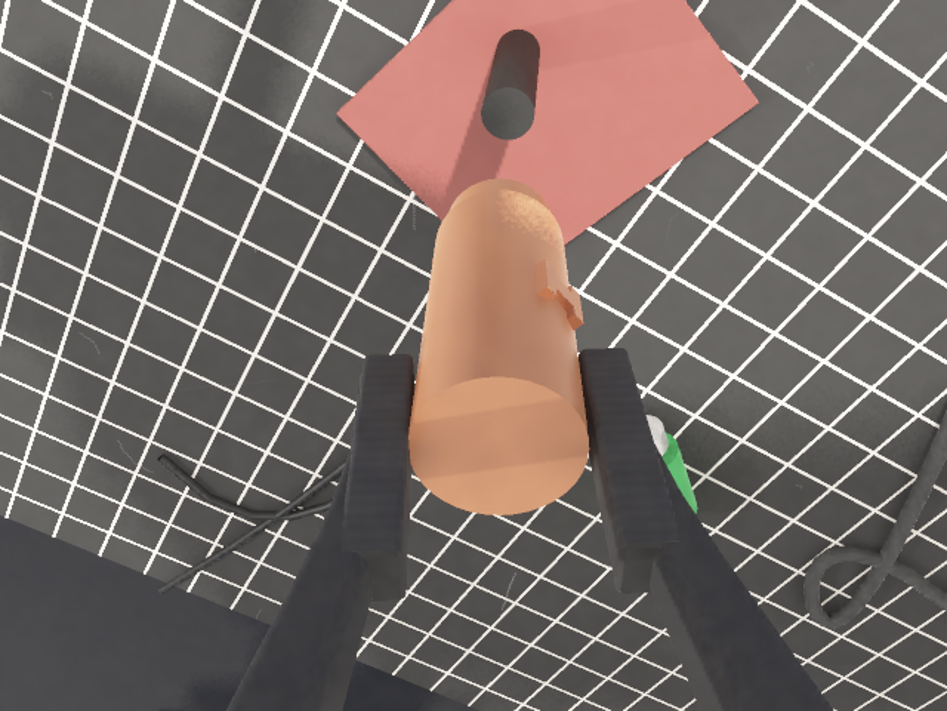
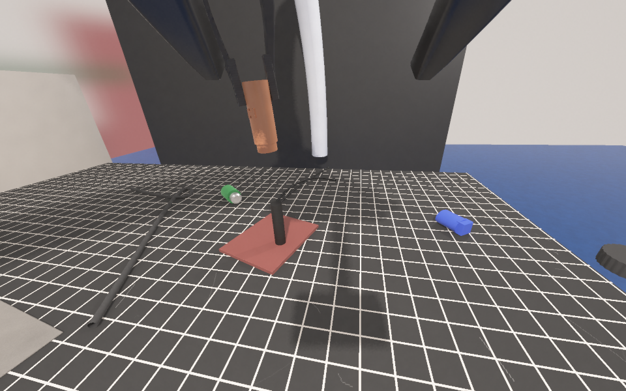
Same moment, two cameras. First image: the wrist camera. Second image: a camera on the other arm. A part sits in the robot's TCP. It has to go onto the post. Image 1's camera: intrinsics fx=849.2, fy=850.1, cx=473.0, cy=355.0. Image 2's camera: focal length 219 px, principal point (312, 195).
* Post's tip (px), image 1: (507, 114)
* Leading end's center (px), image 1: (499, 227)
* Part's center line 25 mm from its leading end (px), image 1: (499, 294)
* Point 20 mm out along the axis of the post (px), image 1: (502, 144)
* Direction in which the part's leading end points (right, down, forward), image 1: [0.03, -0.57, 0.82]
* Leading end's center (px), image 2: (267, 150)
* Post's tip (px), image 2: (276, 203)
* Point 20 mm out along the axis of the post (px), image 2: (274, 187)
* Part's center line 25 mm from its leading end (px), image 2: (263, 125)
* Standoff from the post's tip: 61.3 mm
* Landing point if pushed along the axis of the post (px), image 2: (274, 203)
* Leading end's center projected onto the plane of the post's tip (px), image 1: (515, 116)
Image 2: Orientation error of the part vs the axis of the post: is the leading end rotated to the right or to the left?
Right
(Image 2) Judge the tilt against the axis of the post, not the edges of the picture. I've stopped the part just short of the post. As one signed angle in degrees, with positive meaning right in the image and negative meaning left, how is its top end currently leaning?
-3°
